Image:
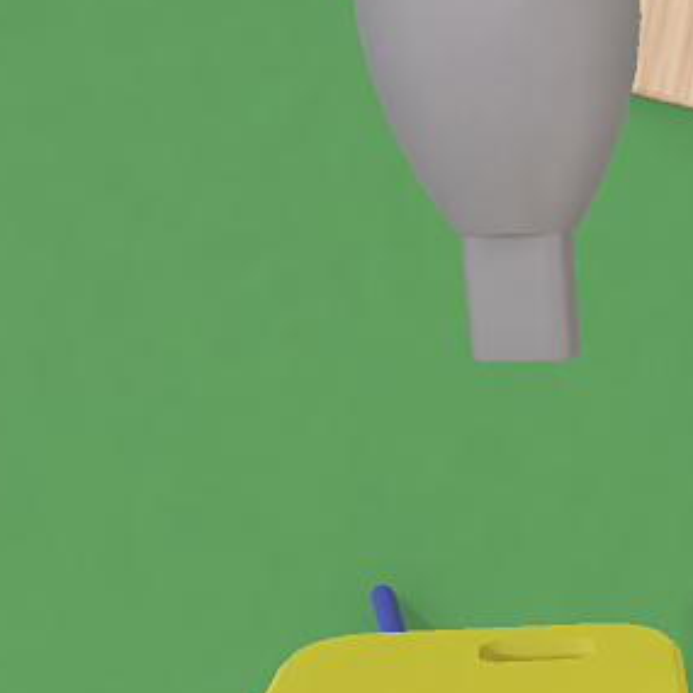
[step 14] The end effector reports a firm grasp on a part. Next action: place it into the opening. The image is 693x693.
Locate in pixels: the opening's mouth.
(537, 649)

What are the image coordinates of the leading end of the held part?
(526, 356)

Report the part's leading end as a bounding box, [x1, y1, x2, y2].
[469, 351, 583, 361]

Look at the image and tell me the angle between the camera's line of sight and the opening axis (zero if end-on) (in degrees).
70.5°

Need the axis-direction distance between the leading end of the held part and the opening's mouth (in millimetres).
23 mm

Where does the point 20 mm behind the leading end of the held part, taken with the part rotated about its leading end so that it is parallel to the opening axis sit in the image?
(511, 90)

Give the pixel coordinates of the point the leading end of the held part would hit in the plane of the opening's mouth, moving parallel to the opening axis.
(542, 626)

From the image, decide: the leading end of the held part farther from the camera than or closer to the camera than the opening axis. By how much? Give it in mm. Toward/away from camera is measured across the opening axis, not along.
Farther, 6 mm

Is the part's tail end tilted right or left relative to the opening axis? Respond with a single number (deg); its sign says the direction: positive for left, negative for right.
1.3

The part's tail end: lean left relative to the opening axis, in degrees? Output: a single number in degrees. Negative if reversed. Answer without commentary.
1.3

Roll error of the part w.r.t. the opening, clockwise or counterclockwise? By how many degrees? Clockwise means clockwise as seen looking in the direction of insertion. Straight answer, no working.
Clockwise, 21.0°

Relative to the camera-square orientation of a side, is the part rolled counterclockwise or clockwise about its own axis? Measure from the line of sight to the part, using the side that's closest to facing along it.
Clockwise
